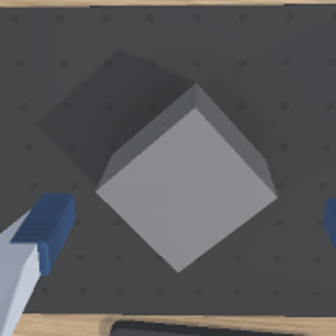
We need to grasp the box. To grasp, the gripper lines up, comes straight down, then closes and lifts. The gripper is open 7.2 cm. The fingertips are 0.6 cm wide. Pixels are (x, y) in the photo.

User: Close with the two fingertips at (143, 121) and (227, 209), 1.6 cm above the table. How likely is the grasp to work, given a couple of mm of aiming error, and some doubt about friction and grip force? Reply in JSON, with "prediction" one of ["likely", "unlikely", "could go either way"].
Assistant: {"prediction": "likely"}
